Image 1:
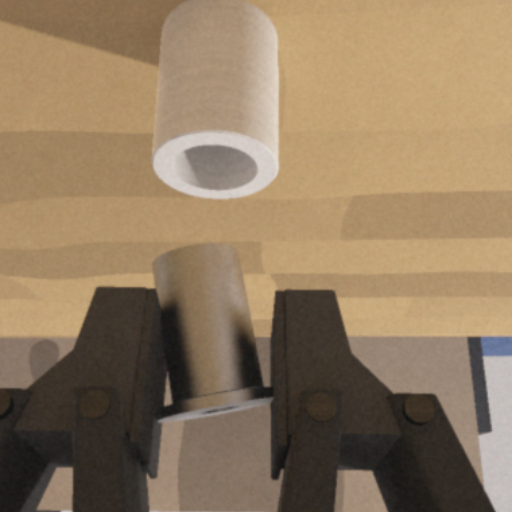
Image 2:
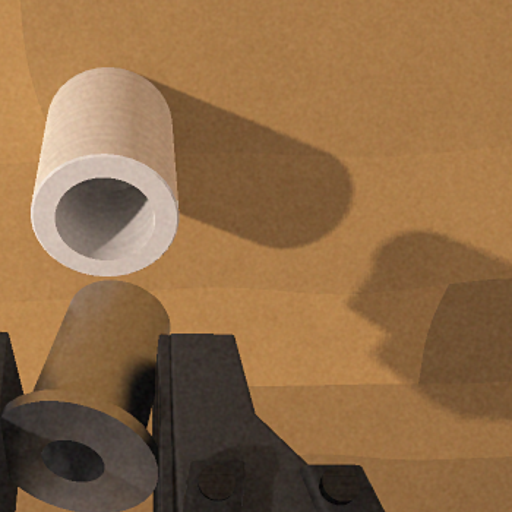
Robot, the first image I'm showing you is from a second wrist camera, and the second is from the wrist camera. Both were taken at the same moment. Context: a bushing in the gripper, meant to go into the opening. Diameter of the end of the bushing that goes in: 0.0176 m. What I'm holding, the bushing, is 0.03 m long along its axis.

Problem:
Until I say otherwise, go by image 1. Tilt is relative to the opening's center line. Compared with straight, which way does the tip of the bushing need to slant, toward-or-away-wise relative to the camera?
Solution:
Away from the camera
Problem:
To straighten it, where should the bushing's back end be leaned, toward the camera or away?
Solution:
It should be leaned toward the camera.
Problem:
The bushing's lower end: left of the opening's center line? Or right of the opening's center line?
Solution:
left
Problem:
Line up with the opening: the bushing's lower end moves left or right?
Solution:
right
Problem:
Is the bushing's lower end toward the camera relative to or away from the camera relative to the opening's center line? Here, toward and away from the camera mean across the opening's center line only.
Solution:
toward
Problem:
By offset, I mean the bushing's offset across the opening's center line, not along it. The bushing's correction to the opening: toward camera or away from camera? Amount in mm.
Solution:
Away from camera, 3.6 mm.
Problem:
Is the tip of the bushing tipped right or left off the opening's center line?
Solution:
left
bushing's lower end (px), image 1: [195, 260]
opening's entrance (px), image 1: [215, 169]
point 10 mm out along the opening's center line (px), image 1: [213, 209]
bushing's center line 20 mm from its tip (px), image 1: [212, 357]
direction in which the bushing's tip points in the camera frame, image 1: [-0.18, -0.95, 0.25]
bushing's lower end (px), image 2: [118, 322]
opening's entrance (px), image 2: [105, 221]
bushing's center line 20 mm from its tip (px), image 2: [90, 408]
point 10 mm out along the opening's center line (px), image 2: [103, 254]
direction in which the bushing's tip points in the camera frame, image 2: [0.19, -0.65, 0.73]
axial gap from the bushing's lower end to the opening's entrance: 23.3 mm
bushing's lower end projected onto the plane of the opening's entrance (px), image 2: [120, 237]
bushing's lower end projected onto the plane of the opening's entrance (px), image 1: [200, 159]
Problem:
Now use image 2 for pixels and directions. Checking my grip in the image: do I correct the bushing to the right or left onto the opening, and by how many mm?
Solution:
Left, 3.1 mm
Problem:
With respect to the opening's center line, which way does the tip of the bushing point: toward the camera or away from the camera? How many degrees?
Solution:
3 degrees away
